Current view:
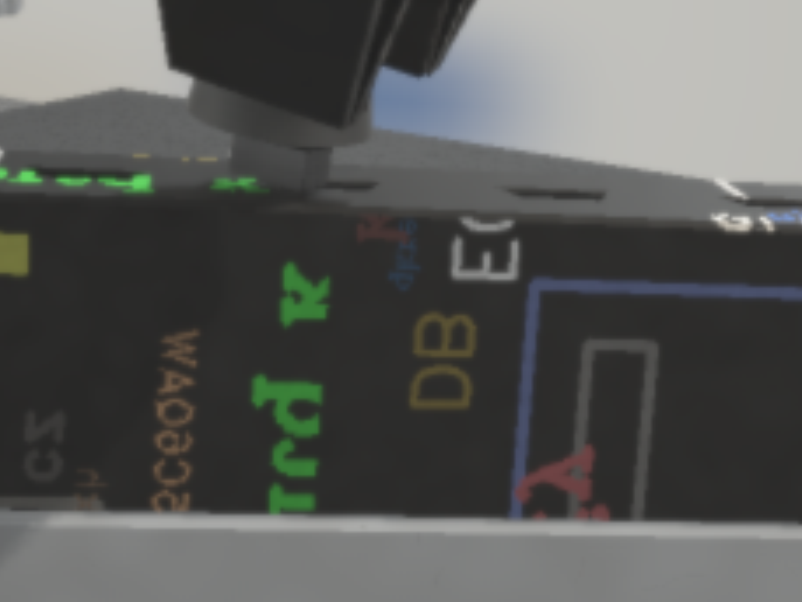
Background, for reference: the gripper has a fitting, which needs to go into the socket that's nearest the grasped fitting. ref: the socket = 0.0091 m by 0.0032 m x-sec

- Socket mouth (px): (324, 184)
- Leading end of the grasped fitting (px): (270, 178)
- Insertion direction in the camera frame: [-0.07, 0.99, 0.12]
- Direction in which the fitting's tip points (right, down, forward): [-0.15, 0.97, 0.20]
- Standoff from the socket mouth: 0.7 mm
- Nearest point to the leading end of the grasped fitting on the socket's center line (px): (325, 175)
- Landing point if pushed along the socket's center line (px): (269, 186)

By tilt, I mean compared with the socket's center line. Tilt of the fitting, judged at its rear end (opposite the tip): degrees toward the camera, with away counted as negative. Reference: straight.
5°

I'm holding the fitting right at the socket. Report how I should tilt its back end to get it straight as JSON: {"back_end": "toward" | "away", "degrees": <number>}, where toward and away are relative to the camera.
{"back_end": "away", "degrees": 5}

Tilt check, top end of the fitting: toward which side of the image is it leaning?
Right

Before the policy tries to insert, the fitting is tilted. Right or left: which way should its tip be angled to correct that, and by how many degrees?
Right, 5 degrees

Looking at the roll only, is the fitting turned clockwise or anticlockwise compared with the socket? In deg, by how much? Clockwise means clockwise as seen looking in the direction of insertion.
25° clockwise

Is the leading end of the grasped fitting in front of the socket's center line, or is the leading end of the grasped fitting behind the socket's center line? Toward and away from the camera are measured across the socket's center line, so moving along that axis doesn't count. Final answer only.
In front
